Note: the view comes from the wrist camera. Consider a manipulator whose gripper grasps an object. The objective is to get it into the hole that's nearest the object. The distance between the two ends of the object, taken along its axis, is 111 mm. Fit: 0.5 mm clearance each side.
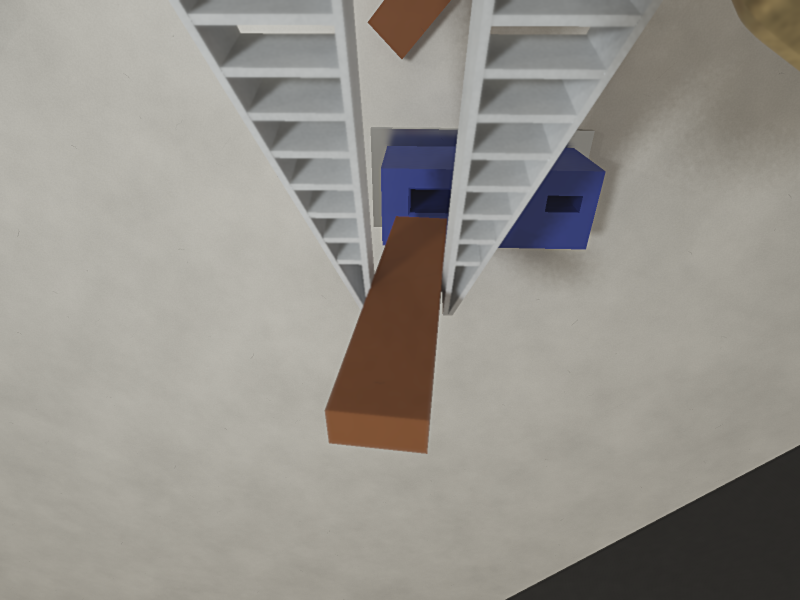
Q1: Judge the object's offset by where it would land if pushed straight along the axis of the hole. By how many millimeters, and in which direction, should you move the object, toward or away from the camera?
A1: 4.3 mm toward the camera

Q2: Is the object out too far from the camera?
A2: Yes

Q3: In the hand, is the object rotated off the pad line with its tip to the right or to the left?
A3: right

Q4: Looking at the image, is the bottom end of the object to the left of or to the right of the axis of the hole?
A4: left

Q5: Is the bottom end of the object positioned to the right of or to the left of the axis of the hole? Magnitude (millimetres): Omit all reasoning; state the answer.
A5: left, 6.7 mm

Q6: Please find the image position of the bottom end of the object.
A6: (421, 228)

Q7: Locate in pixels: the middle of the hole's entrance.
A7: (434, 202)

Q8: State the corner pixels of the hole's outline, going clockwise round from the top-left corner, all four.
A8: (410, 189), (460, 190), (458, 214), (410, 213)

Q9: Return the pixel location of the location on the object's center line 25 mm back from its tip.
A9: (415, 254)

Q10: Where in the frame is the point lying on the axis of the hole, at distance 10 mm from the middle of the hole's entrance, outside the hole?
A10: (435, 209)

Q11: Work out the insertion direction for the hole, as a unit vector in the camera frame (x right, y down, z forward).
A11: [0.04, -0.53, 0.85]

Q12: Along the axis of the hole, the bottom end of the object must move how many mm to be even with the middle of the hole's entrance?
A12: 20.3 mm

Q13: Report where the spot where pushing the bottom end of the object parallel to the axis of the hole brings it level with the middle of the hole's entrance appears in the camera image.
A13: (420, 212)

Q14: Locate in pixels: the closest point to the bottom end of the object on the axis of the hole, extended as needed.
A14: (436, 218)

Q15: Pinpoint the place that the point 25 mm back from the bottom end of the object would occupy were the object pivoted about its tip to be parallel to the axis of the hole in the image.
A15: (421, 254)
